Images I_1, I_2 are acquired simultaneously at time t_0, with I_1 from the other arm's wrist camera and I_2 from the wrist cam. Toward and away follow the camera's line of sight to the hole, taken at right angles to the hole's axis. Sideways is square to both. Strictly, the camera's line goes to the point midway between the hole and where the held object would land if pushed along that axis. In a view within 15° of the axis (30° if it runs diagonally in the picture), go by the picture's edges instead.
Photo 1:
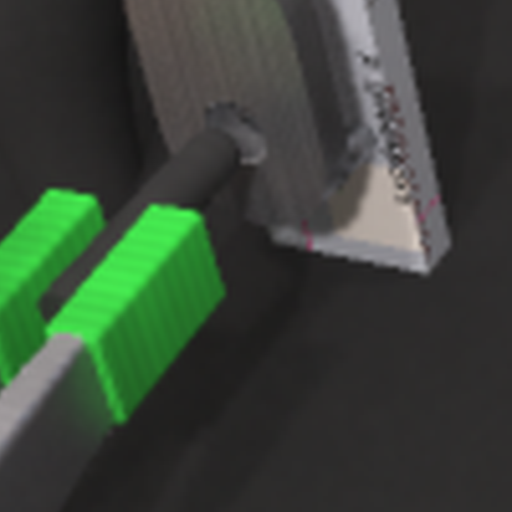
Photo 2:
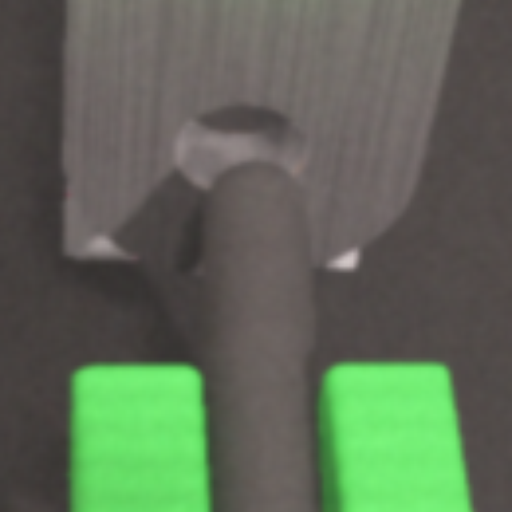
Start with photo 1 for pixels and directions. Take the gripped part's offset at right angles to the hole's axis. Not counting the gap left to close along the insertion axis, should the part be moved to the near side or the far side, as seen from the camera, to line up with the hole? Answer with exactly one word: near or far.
far
